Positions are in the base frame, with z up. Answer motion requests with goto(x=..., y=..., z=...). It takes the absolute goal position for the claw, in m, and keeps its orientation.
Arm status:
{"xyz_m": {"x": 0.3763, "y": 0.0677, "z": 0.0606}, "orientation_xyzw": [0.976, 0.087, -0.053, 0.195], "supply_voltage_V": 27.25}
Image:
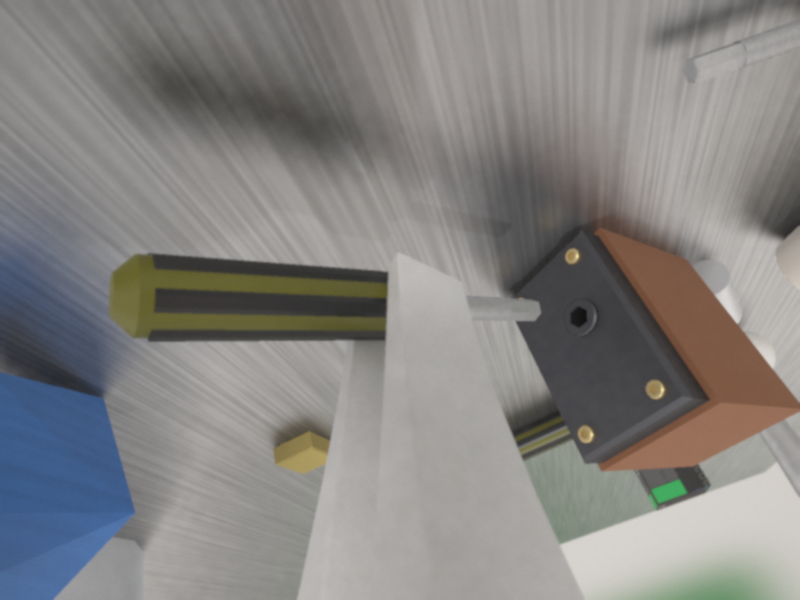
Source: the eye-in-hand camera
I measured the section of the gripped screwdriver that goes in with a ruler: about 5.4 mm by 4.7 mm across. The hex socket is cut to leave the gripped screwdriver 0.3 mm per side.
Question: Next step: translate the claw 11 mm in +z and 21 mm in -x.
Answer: goto(x=0.3553, y=0.0677, z=0.0716)
